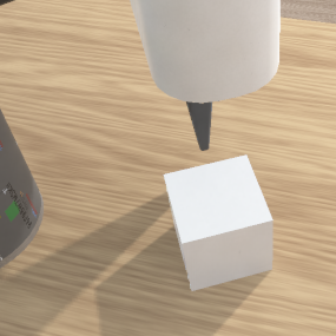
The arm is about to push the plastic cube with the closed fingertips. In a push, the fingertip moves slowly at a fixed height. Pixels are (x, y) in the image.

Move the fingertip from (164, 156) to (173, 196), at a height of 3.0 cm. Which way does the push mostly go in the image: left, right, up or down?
down

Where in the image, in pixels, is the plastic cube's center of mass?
(219, 222)

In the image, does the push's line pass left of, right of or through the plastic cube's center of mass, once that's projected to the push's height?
Left of it

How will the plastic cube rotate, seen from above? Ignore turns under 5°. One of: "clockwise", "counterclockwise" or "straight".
counterclockwise
